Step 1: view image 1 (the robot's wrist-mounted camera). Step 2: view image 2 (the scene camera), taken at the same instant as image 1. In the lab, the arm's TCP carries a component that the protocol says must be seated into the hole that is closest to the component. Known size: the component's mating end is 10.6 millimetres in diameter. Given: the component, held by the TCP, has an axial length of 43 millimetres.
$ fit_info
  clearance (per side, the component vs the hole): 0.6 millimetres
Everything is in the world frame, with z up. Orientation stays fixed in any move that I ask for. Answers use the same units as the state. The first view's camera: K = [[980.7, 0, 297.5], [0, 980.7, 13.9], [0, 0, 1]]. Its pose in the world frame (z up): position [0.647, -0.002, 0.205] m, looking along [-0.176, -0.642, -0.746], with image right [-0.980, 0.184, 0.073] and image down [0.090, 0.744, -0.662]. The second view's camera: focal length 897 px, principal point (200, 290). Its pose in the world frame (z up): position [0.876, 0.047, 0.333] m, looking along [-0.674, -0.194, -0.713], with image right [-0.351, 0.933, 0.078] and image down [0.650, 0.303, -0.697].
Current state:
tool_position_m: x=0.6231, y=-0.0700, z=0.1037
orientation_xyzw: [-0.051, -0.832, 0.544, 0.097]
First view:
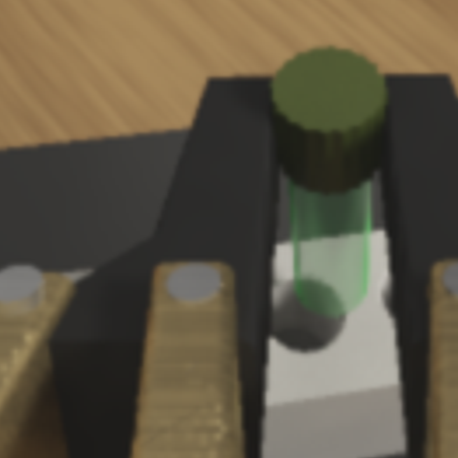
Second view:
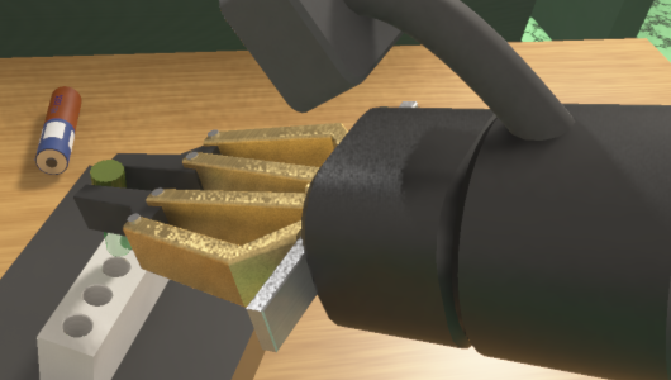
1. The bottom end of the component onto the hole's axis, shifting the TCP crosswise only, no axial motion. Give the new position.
x=0.6268, y=-0.0700, z=0.1037
